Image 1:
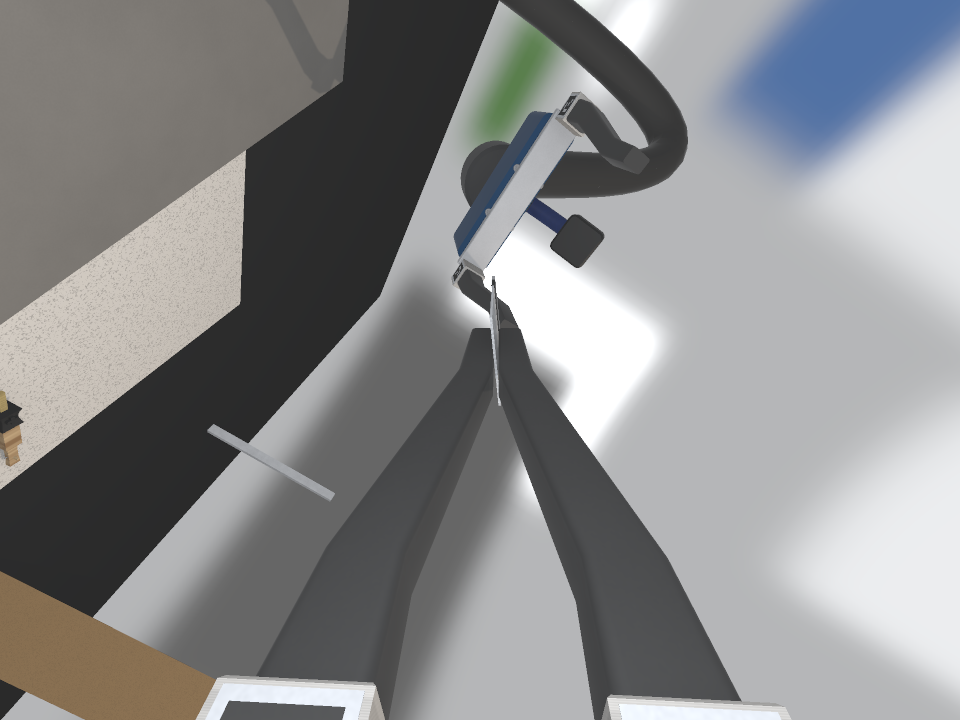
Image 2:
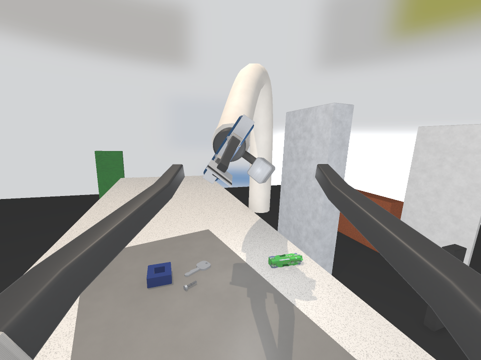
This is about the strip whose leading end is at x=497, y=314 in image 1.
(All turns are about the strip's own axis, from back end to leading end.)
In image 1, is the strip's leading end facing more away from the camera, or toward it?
away
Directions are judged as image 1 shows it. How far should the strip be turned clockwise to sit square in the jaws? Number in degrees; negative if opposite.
+5
